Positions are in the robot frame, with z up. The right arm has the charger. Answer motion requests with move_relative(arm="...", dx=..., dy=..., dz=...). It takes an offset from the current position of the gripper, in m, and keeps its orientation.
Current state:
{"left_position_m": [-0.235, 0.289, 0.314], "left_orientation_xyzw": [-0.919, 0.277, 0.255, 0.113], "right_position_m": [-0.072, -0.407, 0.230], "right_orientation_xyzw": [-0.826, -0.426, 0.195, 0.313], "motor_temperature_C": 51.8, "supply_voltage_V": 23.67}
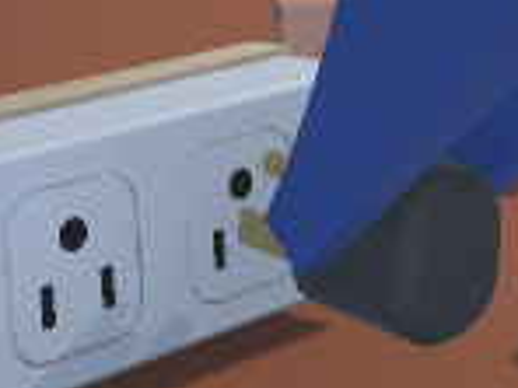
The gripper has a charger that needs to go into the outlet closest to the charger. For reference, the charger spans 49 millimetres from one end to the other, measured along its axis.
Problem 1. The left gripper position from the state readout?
[-0.235, 0.289, 0.314]
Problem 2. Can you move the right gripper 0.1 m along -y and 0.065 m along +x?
move_relative(arm="right", dx=0.065, dy=-0.100, dz=0.000)
